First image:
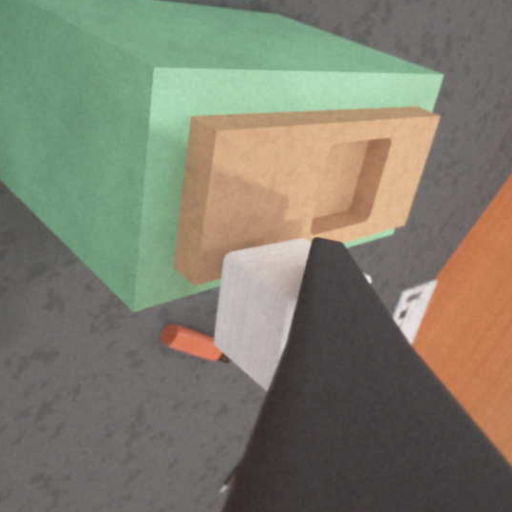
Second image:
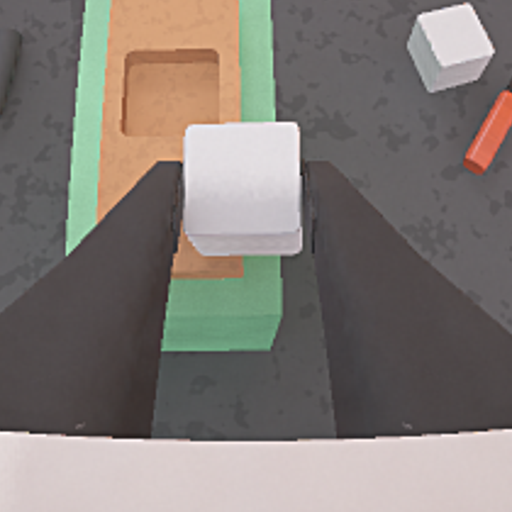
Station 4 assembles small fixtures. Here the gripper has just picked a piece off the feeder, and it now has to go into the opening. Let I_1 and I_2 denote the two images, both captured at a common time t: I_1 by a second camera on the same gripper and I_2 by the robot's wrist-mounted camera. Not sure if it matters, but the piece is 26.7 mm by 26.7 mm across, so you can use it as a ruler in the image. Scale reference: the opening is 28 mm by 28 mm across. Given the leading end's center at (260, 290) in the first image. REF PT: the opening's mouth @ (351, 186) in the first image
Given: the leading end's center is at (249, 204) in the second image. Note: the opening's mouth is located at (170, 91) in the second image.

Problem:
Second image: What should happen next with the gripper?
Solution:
Swing the piece's back end 5° right and 3° away from the camera, pivoting on its leading end. Shift the piece 18 mm left and 39 mm away from the camera. Then slide it straight in.
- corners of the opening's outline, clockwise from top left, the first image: (330, 143), (393, 137), (368, 220), (308, 236)
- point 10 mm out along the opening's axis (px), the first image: (377, 200)
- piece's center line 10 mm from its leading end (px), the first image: (284, 308)
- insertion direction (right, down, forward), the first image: [-0.69, -0.48, 0.54]
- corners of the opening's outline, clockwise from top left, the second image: (125, 50), (219, 48), (219, 135), (120, 136)
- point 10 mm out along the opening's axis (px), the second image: (167, 74)
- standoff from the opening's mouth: 7 mm
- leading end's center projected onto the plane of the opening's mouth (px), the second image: (249, 212)
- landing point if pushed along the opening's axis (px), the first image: (243, 277)
